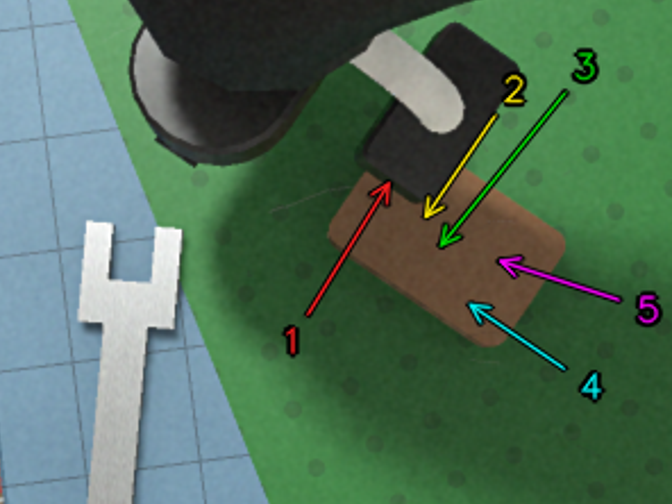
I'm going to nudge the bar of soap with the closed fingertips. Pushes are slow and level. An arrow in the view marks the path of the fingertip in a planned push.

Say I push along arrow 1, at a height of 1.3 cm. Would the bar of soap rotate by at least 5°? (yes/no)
yes
